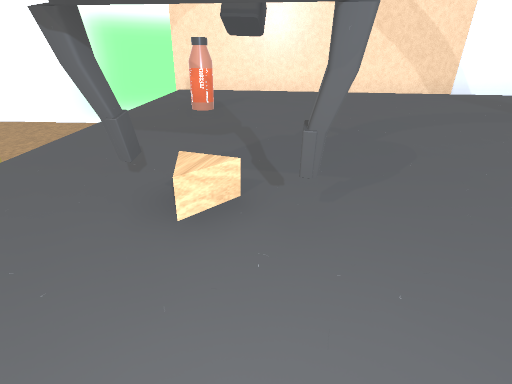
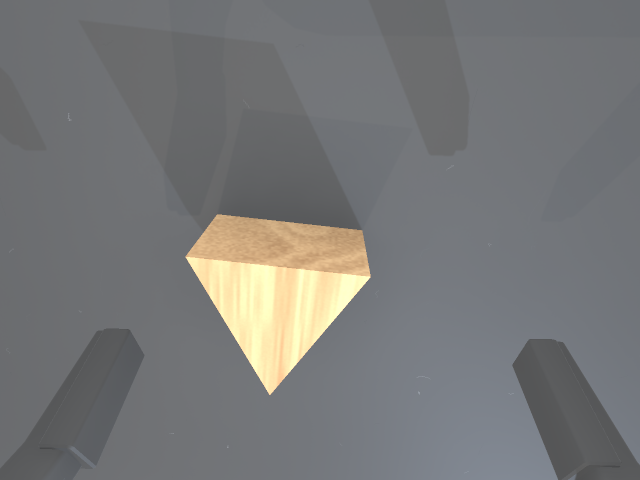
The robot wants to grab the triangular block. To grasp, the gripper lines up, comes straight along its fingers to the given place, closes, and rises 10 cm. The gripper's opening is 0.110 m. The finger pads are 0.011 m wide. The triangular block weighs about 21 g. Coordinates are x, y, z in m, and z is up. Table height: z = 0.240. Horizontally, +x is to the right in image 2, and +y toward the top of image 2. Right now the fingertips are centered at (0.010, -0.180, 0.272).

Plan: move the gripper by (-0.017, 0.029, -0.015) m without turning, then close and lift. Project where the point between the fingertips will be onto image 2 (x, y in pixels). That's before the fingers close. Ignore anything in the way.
(268, 232)

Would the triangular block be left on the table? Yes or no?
No
